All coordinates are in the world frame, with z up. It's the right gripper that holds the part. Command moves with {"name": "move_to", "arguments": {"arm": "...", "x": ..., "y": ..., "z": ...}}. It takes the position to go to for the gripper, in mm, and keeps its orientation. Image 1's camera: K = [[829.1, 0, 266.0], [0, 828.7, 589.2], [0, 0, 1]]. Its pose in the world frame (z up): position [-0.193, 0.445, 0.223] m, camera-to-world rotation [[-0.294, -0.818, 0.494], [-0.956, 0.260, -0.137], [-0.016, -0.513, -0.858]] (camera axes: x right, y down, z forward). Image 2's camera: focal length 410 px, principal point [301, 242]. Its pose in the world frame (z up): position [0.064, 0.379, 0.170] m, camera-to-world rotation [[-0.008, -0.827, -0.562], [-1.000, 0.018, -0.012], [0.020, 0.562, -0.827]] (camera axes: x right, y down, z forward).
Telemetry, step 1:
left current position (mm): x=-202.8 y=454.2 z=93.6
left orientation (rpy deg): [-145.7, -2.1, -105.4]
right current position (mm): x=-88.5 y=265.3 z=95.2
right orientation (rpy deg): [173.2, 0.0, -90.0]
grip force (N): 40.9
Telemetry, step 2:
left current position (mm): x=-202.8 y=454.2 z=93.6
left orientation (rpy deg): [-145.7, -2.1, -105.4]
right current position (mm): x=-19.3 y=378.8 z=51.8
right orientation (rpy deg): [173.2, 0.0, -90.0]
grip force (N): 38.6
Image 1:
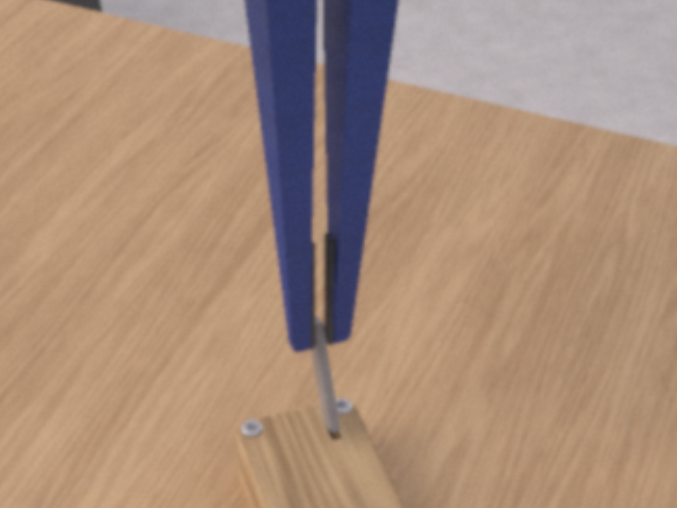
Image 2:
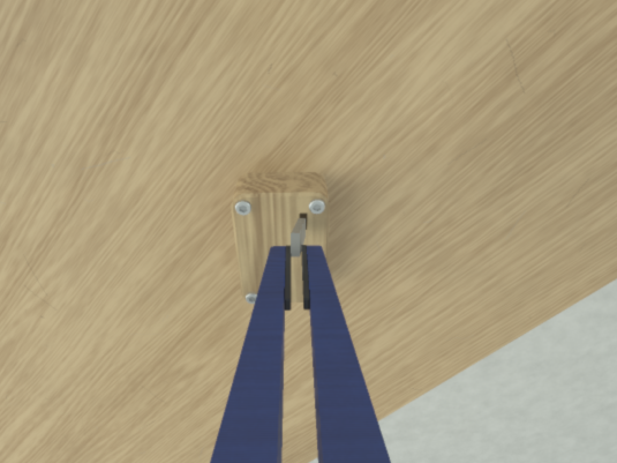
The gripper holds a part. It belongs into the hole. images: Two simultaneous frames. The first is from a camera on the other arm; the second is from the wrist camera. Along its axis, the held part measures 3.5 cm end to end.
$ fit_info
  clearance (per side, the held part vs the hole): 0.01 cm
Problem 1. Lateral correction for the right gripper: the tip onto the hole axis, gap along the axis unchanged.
{"name": "move_to", "arguments": {"arm": "right", "x": -18.2, "y": 377.9, "z": 51.8}}
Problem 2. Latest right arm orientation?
[173.2, 0.0, -90.0]
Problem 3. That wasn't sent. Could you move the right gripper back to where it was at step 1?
{"name": "move_to", "arguments": {"arm": "right", "x": -88.5, "y": 265.3, "z": 95.2}}
